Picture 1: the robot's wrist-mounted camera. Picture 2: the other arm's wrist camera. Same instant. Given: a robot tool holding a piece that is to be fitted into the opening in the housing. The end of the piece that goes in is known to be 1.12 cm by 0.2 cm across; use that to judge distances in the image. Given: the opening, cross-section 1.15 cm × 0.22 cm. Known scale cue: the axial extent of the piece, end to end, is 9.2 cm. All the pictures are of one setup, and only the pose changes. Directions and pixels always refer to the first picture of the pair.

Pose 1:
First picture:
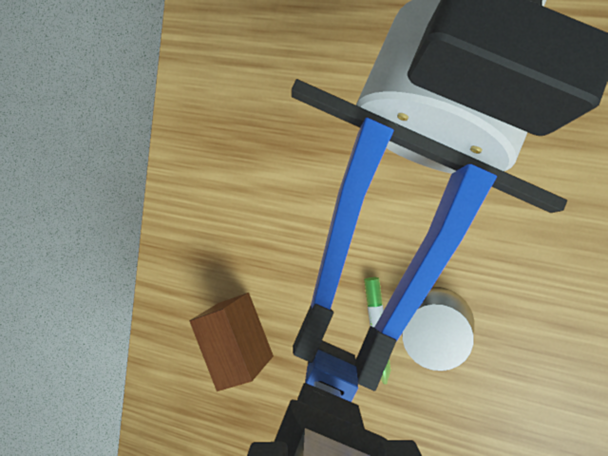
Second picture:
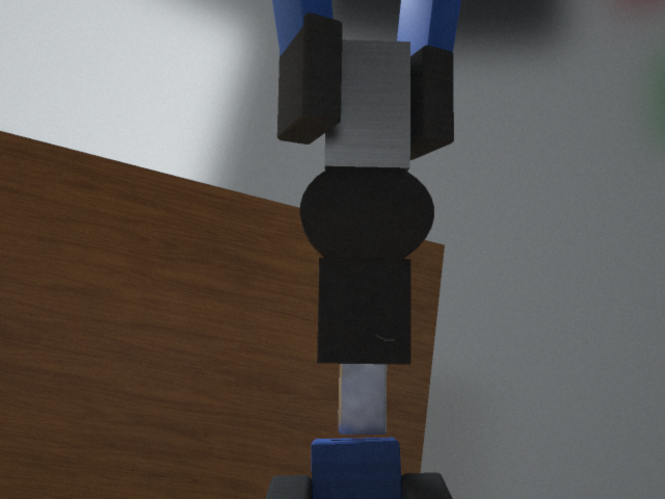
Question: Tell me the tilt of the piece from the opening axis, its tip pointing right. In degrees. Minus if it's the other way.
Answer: -2
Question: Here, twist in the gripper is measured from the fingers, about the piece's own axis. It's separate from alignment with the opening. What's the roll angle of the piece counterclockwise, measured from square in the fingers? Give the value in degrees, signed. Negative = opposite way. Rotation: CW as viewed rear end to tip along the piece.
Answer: -23
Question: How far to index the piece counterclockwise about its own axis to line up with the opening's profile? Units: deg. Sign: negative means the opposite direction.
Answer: -2

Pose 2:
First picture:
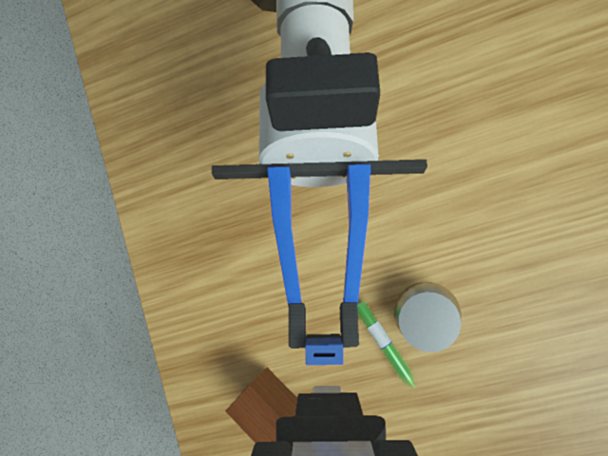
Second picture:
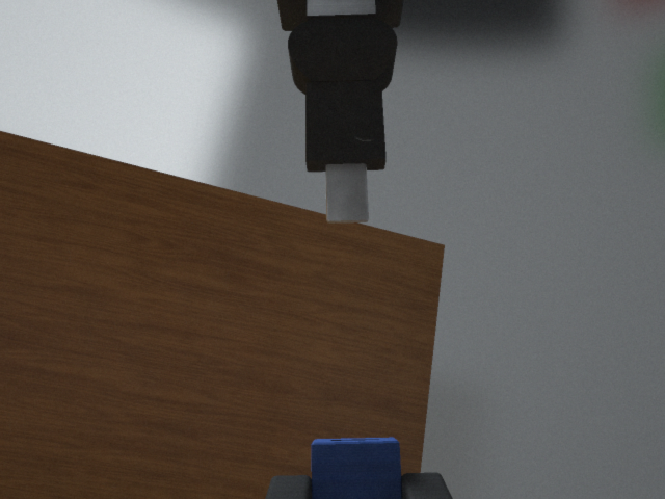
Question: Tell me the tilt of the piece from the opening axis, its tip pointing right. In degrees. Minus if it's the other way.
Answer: 0
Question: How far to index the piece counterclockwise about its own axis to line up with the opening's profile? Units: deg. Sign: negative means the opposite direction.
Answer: 0

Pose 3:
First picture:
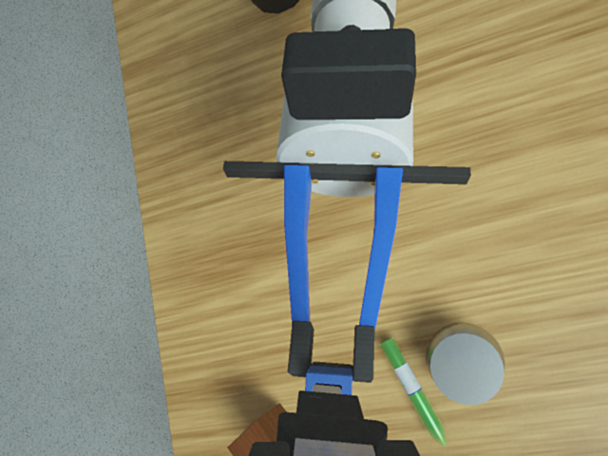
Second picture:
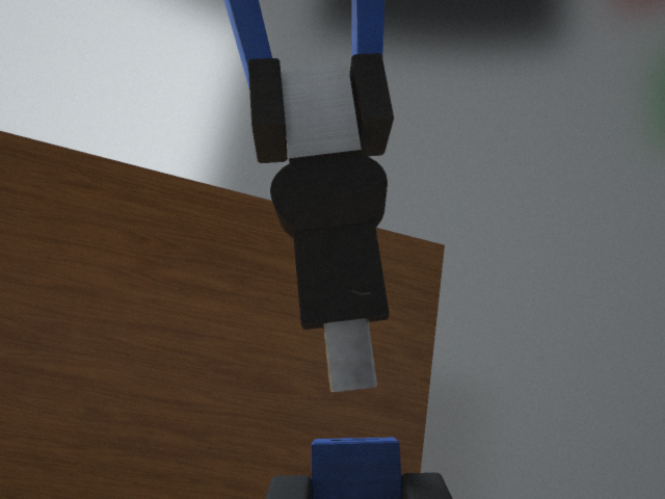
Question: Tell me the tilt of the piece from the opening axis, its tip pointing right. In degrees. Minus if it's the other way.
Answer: -5
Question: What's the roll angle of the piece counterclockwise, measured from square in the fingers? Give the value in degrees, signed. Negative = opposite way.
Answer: -6
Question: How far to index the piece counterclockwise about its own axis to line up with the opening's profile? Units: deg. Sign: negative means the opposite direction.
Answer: 2

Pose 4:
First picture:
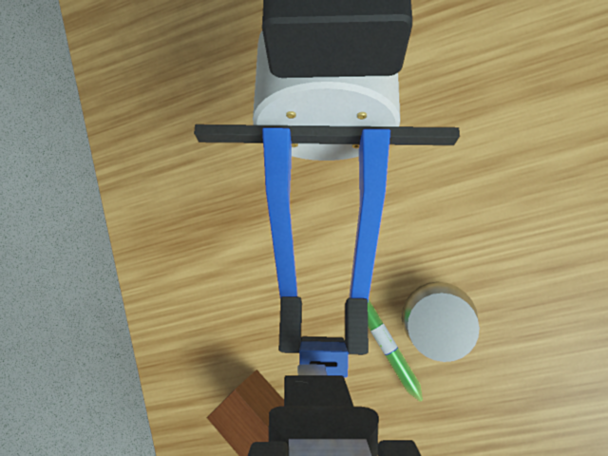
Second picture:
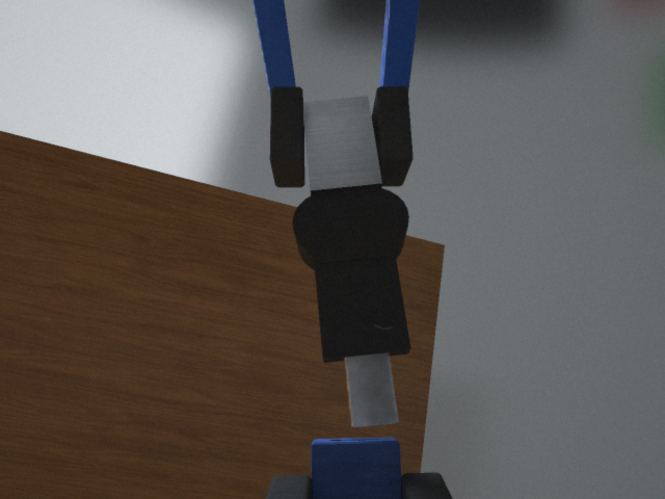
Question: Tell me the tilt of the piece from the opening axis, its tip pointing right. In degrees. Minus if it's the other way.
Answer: -4
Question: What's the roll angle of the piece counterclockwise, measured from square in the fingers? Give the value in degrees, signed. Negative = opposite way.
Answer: -3
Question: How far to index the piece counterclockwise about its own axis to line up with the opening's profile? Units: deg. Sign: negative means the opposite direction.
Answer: 0

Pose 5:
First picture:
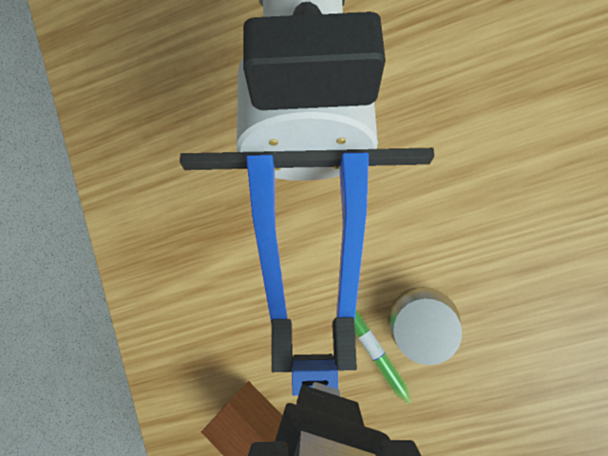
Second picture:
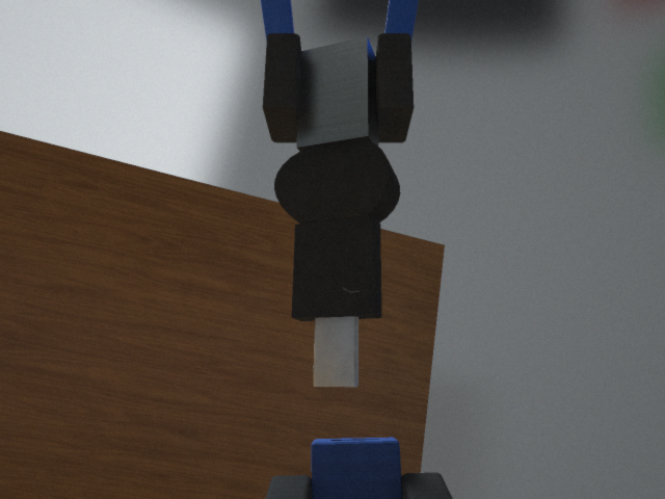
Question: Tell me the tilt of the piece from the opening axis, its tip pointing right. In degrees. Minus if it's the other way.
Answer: 2
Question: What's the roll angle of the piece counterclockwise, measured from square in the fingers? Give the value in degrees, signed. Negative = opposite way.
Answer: -18
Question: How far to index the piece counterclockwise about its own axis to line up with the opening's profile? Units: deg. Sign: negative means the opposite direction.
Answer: 18
